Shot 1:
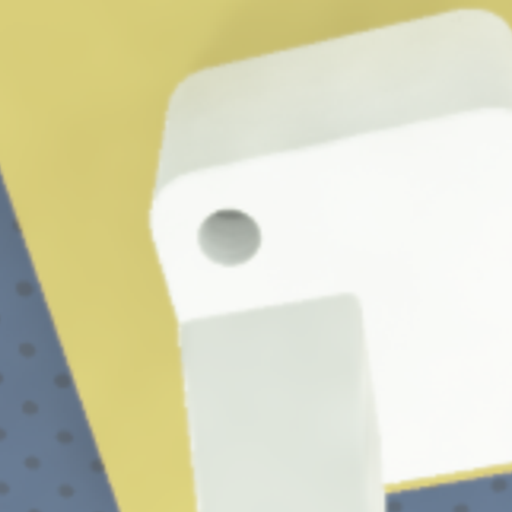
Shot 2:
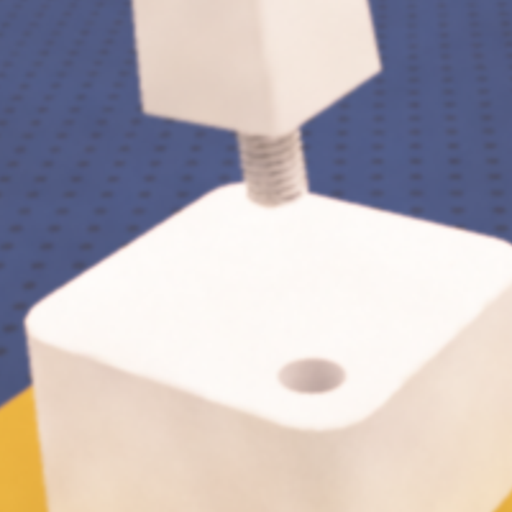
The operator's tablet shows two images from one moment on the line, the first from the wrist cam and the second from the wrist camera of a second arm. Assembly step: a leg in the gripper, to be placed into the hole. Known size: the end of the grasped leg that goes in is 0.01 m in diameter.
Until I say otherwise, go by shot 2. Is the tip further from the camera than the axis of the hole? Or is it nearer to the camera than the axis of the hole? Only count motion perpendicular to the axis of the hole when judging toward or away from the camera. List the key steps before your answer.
Shot 2: tip at (277,194), hole at (311,375)
Shot 1: tip at (277,333), hole at (229,238)
Let g be the gap along the axis, d the offset away from shot 2's camera, and s the offset to the right in shot 2
s ≈ -4.4 mm
In shot 2 it looks 28.4 mm out along the axis: 0.85 g + 0.53 d + 0.01 s = 28.4
In shot 1 it looks 8.9 mm across the axis (right is positive): 0.78 d - 0.63 s = 8.9
Solving: g = 28.6 mm, d = 7.9 mm
=> further
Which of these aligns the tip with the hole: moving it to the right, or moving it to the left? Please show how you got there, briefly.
Tip at (277,194), hole at (311,375)
Gap along the axis ≈ 28.6 mm
Pushed straight in, it lands at (284,351)
Its miss has a component of 26.9 px to the left
Scale that way ≈ 6.15 px/mm
Offset = 26.9 / 6.15 = 4.4 mm
=> right
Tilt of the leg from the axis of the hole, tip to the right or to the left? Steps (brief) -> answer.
Tip at (277,194)
30 mm back along its center line: (250,17)
If it were straight, that would be at (269,14)
The difference has a component of 18.8 px to the left
At about 6.67 px/mm, that's 18.8 / 6.67 = 2.8 mm
Its rear end leans asin(2.8 / 30) = 5° that way, so its tip points to the right
=> right
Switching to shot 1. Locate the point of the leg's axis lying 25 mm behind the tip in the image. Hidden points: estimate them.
(283,407)
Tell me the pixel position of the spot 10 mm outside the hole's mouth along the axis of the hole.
(227,265)
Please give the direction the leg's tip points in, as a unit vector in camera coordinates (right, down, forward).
[0.03, -0.52, 0.85]
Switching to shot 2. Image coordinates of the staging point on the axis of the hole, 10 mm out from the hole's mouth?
(309,321)
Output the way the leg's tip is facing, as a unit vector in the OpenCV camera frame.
[0.17, 0.89, 0.42]
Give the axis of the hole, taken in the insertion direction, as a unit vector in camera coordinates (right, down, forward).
[0.07, 0.91, 0.41]
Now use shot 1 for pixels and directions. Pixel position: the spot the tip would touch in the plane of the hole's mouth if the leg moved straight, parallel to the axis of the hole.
(279,249)
